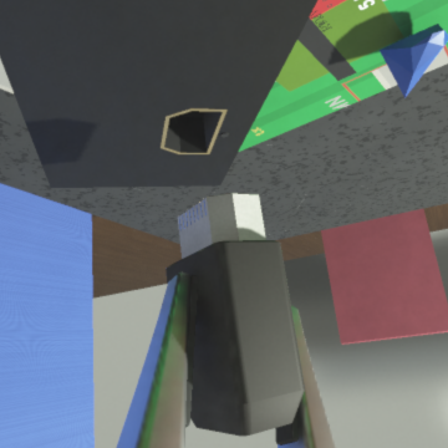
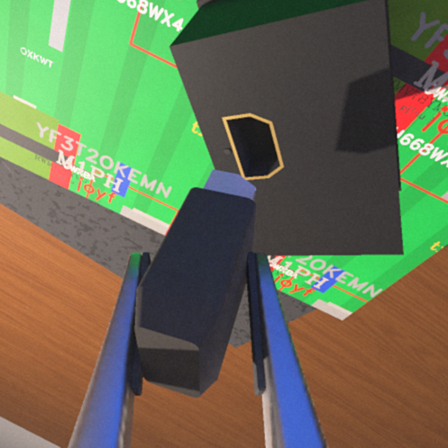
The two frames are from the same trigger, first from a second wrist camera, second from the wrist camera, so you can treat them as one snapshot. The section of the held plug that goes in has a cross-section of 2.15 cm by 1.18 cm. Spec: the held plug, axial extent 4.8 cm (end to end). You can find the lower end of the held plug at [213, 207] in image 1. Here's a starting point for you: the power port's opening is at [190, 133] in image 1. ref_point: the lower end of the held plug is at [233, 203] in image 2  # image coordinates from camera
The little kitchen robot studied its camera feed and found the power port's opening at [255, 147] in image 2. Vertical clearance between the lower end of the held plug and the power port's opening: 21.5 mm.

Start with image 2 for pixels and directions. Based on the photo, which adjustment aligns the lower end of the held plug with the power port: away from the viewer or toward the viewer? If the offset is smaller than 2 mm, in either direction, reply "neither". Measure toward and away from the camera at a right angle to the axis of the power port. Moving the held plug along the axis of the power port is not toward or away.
Toward

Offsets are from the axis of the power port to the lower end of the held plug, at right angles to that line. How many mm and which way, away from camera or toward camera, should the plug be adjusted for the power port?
4 mm toward the camera.

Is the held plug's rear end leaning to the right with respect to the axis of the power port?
No

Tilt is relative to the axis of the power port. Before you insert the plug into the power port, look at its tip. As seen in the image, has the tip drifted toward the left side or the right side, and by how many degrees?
The right side, 3 degrees

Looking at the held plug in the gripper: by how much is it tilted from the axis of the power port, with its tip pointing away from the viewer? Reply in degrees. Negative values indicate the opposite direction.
1

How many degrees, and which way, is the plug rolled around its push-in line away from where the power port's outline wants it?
18° clockwise.

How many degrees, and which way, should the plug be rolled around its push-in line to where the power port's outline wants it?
18° counterclockwise.
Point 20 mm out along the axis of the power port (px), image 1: [197, 206]
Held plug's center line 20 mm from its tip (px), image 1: [224, 291]
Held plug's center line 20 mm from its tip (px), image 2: [211, 257]
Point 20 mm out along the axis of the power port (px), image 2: [242, 190]
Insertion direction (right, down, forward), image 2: [0.27, -0.63, 0.73]
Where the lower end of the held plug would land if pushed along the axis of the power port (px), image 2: [247, 157]
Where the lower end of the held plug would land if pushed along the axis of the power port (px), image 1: [205, 127]

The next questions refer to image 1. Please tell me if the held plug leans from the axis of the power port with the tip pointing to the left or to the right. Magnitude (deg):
2 degrees left

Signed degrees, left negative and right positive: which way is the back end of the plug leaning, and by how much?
+2°
